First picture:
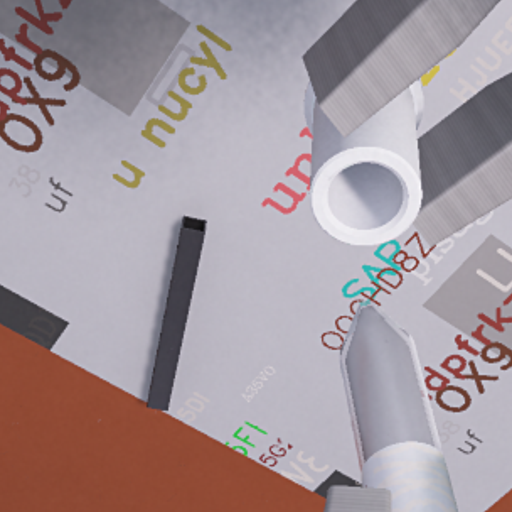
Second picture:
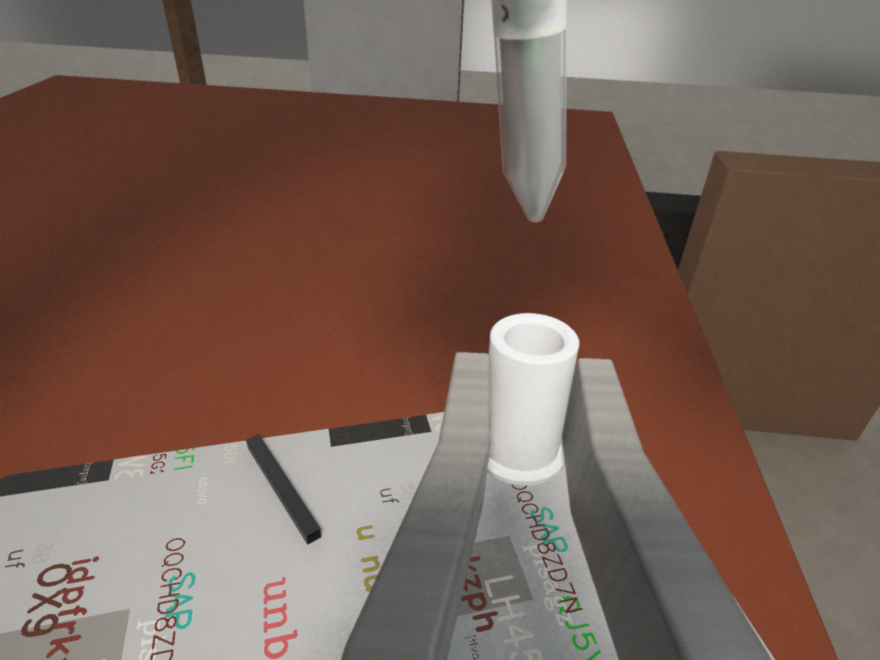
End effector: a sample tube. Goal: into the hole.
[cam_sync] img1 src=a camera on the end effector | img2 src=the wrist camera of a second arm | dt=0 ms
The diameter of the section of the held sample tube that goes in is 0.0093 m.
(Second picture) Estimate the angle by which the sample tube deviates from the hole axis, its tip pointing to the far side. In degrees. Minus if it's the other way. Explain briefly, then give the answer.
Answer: If it were straight, the sample tube would be seen about 67° from end-on
It's seen about 63° from end-on
Its tail end leans 67 - 63 = 4° to the near side, so its tip points to the far side
Answer: 4
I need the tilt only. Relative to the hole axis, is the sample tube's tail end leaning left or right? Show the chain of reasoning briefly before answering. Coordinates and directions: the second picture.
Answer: Tip at (535,218)
30 mm back along its center line: (528,6)
If it were straight, that would be at (561,2)
The difference has a component of 31.7 px left
At about 7.82 px/mm, that's 31.7 / 7.82 = 4.1 mm
Its tail end leans asin(4.1 / 30) = 8° that way, so its tip points right
Answer: Left
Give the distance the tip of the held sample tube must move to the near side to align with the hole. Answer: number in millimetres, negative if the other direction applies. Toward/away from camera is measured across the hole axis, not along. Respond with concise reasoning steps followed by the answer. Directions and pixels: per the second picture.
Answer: The second picture: tip at (535,218), hole at (534,335)
The first picture: tip at (366,307), hole at (365,199)
Let g be the gap along the axis, d the offset away from the second picture's camera, and s the offset to the right in the second picture
s ≈ -2.3 mm
In the second picture it looks 18.3 mm out along the axis: 0.84 g + 0.55 d + 0.01 s = 18.3
In the first picture it looks -0.1 mm across the axis (right is positive): -0.9 d - 0.44 s = -0.1
Solving: g = 21.0 mm, d = 1.2 mm
Answer: 1.2
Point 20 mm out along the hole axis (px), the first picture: (366,285)
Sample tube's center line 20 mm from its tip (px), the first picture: (392,423)
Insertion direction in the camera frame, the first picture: [0.05, -0.71, 0.70]
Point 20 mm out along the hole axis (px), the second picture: (549,229)
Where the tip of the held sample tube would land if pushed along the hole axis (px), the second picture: (521,330)
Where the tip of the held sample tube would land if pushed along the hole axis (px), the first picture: (365,216)
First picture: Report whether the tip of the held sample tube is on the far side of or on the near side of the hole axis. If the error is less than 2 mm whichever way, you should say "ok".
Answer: Far side
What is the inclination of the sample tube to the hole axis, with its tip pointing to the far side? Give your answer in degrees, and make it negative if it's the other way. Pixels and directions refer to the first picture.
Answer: -5
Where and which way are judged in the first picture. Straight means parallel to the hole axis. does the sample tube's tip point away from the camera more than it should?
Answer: no
